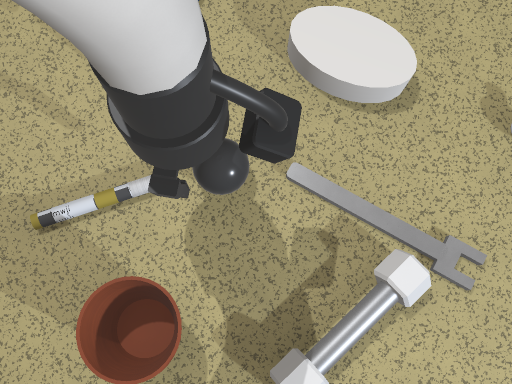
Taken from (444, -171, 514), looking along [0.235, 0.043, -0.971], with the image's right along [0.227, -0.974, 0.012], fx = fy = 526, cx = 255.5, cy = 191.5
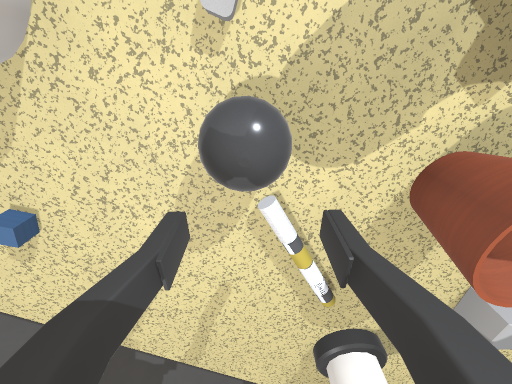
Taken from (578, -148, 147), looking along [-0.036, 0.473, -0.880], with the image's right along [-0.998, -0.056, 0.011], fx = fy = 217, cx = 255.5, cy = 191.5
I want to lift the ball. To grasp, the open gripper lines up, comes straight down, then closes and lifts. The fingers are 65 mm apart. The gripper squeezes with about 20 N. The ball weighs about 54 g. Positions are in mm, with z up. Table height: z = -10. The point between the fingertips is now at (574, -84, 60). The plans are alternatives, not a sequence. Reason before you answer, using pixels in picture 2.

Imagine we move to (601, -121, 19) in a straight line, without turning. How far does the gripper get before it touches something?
Path of the gripper's tip: (254, 223) to (212, 125)
Height above the table: 70 mm to 29 mm
After 40 mm, a finger hits the ball at (286, 158).
Answer: About 40 mm

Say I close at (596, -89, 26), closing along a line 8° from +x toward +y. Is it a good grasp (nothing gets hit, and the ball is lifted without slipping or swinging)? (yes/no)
Open fingertips: (167, 185) and (272, 176)
Their height above the table: 36 mm
Way in: a finger hits the ball at (274, 173).
Answer: no

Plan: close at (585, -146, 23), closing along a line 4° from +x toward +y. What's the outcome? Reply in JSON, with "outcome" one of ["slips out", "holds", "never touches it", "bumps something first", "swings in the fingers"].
Open fingertips: (173, 77) and (303, 77)
Their height above the table: 33 mm
Way in: clear.
Between the pads: nothing. They close 2 mm to the side of it.
Answer: {"outcome": "never touches it"}

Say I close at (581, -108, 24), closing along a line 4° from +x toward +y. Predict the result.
Open fingertips: (188, 153) and (299, 152)
Their height above the table: 34 mm
Way in: clear.
The fingers overlap it by 21 mm from their tips.
Width at the pads: 53 mm
Once gripped, the pads press on it about 10° from head-on.
Weight: about 54 g
Center of mass: (245, 145), 2 mm horizontally from the middle of where it's gripped
The pads can hold that.
Answer: It's held firmly, and lifts cleanly.

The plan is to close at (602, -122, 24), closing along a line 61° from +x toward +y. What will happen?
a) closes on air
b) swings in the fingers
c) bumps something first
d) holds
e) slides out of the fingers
Open fingertips: (184, 171) and (238, 68)
Their height above the table: 34 mm
Way in: clear.
The fingers overlap it by 16 mm from their tips.
They meet a corner or a slope.
That's too steep for friction to hold.
Answer: e

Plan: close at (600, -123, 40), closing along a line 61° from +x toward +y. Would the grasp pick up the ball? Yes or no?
Open fingertips: (179, 182) and (239, 65)
Their height above the table: 50 mm
Way in: clear.
The fingers overlap it by 1 mm from their tips.
They meet a corner or a slope.
That's too steep for friction to hold.
Answer: No
